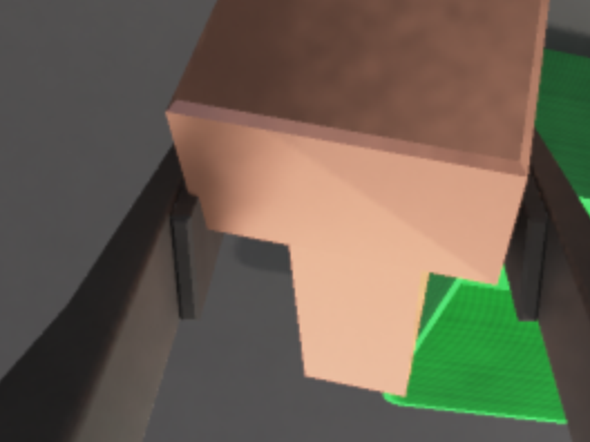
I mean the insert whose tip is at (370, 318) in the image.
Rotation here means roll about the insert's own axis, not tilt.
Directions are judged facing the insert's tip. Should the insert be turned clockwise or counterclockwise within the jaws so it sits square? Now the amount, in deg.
12° clockwise
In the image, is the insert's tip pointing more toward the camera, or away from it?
Away
